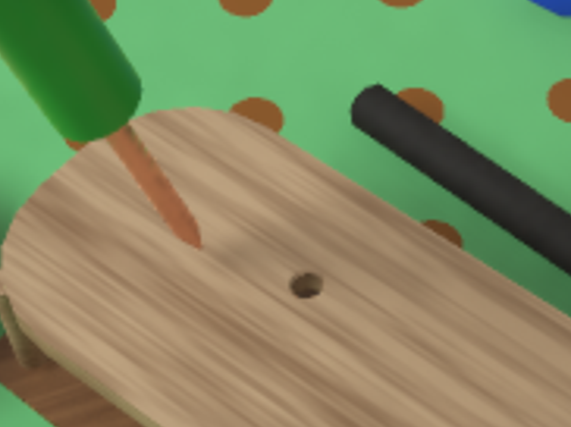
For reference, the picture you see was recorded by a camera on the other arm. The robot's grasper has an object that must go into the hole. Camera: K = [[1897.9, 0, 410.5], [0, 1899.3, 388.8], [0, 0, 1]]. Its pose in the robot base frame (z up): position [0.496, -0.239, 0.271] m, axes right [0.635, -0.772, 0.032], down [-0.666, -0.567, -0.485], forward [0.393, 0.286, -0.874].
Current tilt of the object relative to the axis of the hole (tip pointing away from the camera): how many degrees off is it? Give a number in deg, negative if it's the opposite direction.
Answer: 2

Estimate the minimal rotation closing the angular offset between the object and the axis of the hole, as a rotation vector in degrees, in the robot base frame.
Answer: [7, 12, -1]

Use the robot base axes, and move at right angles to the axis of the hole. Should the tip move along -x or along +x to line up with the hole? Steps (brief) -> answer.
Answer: Move right ≈ 14.1 mm, along [0.77, -0.63, 0.06]
Move farther from the camera ≈ -8.2 mm, along [0.63, 0.77, -0.07]
x: 14.1 × 0.77 + -8.2 × 0.63 = 5.7 mm
Answer: +x

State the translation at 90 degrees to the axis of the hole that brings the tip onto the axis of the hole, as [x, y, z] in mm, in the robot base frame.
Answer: [5.8, -15.2, 1.5]

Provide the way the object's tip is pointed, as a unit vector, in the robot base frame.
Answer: [0.21, -0.22, -0.95]

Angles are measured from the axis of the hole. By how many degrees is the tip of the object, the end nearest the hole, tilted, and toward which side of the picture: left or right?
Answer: 14° to the right

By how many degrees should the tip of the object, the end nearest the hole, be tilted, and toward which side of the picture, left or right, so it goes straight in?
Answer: 14° to the left

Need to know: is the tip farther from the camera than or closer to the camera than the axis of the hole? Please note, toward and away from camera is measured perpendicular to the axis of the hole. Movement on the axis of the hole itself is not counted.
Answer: Farther

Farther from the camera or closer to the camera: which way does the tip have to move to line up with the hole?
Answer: Closer
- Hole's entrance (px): [307, 284]
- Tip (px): [200, 248]
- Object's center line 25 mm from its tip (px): [132, 152]
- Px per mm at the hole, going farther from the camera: 5.6
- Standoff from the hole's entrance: 2.1 mm
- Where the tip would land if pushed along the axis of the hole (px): [202, 257]
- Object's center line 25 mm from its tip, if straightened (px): [174, 136]
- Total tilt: 14 deg
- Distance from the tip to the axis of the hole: 16.3 mm
